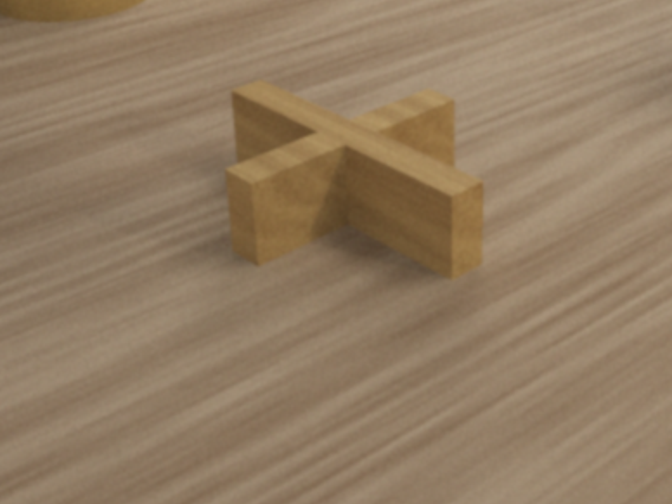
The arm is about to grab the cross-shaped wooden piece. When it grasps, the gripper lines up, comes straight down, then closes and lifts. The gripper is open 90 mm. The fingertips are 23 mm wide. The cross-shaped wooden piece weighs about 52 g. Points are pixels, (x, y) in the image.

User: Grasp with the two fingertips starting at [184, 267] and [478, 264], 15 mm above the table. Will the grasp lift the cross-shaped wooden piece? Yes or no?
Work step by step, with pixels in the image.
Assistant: Way in: clear.
Between the pads: nothing. They close 3 mm to the side of it.
Answer: No
